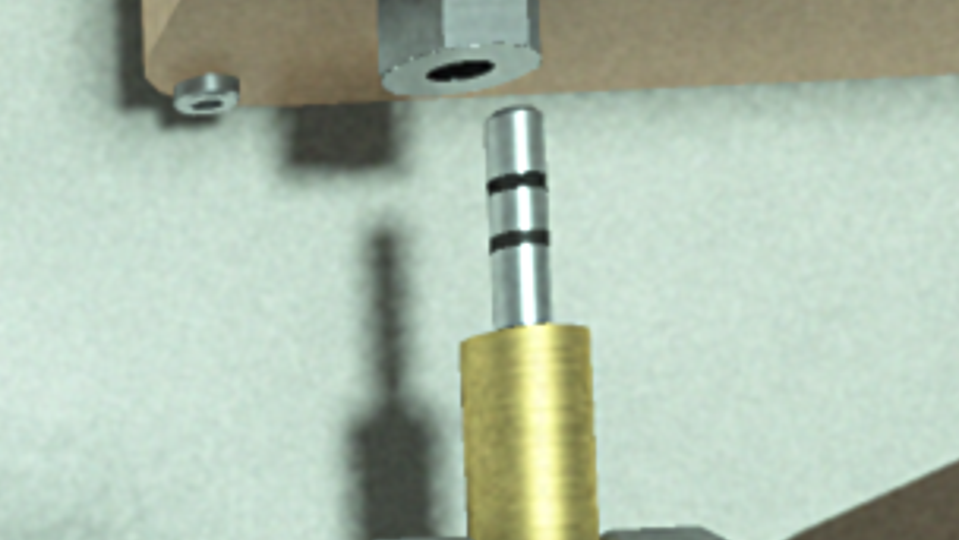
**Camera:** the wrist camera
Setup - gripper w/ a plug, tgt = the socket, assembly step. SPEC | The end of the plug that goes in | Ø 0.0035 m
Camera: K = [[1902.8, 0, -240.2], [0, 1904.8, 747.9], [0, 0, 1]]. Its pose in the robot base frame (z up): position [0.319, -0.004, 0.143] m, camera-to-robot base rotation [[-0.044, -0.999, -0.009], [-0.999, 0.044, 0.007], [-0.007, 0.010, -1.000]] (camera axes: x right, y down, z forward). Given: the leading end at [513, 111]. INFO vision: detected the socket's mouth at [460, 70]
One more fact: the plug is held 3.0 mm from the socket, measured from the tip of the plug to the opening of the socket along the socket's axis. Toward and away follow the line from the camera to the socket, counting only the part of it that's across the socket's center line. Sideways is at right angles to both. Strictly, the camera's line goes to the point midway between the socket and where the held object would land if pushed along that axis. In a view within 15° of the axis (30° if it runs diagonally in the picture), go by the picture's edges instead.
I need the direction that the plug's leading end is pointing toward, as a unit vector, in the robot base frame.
[1.00, 0.00, 0.00]

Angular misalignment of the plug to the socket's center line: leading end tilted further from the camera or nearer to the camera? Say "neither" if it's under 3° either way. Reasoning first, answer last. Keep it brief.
If it were straight, the plug would be seen about 74° from end-on
It's seen about 74° from end-on
Its tail end leans 74 - 74 = 0°
=> neither

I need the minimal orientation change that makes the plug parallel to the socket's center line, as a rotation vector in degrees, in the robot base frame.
[0, 0, 0]

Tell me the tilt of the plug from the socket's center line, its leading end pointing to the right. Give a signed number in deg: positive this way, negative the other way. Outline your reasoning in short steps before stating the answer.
Leading end at [513, 111]
20 mm back along its center line: [528, 434]
If it were straight, that would be at [526, 434]
The difference has a component of 1.5 px to the right
At about 17.41 px/mm, that's 1.5 / 17.41 = 0.1 mm
Its tail end leans asin(0.1 / 20) = 0° that way
=> 0

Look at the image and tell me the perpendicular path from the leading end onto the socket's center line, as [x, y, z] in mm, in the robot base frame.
[0.0, 2.9, -0.9]

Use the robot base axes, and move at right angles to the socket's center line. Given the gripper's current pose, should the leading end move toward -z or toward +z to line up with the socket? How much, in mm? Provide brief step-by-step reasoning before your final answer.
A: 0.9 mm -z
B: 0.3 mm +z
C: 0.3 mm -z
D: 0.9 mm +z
Move to the right ≈ -3.0 mm, along [0.00, -0.93, 0.36]
Move further from the camera ≈ -0.2 mm, along [0.00, -0.36, -0.93]
z: -3.0 × 0.36 + -0.2 × -0.93 = -0.9 mm
=> A
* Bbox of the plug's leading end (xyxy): [492, 105, 534, 118]
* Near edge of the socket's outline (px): [459, 60]
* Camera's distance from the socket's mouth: 13.4 cm
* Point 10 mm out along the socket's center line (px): [466, 230]
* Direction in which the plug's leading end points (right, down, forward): [-0.05, -1.00, -0.01]
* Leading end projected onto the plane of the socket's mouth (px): [511, 63]
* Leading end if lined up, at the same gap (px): [462, 118]
